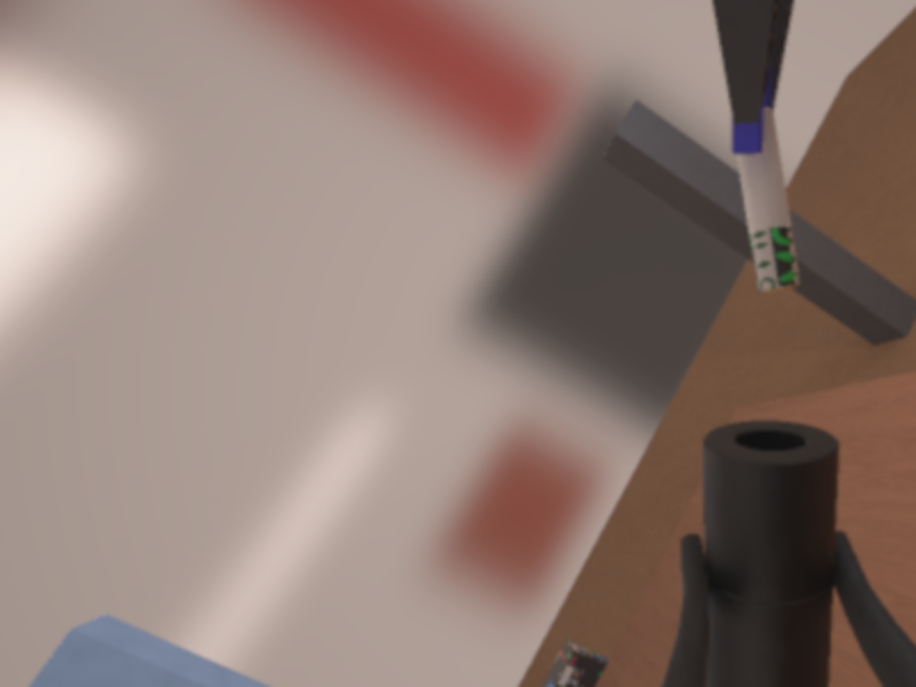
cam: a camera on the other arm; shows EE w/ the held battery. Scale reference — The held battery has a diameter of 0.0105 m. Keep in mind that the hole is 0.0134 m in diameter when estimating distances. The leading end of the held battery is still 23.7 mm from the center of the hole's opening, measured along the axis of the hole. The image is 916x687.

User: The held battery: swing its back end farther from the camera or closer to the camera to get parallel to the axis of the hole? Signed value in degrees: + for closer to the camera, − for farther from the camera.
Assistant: 8

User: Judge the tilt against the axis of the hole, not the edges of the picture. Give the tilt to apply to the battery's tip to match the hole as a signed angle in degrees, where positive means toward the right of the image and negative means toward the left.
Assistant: -10°

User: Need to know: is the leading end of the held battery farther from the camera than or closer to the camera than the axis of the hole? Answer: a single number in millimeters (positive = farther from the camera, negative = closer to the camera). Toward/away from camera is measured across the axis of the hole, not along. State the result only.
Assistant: 50.2

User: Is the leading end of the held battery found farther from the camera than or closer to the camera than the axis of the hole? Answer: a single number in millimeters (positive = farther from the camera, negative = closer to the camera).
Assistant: 50.2
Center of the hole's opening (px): (770, 439)
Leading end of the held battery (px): (779, 289)
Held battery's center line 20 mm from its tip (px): (767, 210)
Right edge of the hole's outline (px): (806, 440)
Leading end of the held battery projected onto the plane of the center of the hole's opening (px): (777, 379)
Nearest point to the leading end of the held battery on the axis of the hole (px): (772, 315)
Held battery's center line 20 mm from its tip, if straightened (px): (781, 208)
